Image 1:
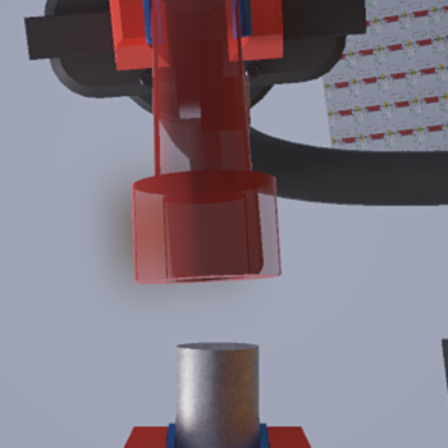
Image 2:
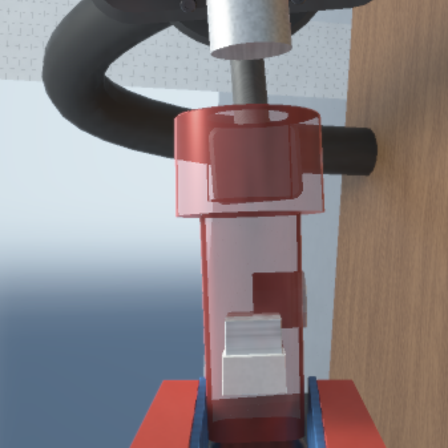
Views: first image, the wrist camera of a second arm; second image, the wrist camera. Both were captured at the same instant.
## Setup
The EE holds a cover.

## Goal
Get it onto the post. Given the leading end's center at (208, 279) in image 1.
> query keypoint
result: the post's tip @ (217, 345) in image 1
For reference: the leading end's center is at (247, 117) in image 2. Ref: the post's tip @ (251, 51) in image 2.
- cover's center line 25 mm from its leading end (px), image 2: (252, 267)
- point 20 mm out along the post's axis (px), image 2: (261, 169)
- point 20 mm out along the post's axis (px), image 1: (217, 226)
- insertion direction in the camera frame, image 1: [0.00, 0.99, -0.12]

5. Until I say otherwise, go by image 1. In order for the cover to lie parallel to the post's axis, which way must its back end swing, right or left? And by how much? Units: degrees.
right, 3°
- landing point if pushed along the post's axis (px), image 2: (242, 53)
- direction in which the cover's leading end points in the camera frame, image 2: [-0.03, -0.99, 0.15]

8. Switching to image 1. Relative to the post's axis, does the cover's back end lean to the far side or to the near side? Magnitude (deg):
far side, 3°

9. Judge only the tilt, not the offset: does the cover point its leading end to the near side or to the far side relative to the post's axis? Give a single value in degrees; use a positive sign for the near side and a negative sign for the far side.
3
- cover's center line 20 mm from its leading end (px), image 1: (202, 162)

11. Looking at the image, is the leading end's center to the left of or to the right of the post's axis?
left
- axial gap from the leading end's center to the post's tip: 11.0 mm

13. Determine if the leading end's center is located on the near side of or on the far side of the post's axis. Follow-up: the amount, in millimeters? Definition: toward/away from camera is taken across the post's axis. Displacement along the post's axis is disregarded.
near side, 0.9 mm
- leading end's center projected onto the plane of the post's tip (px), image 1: (208, 346)
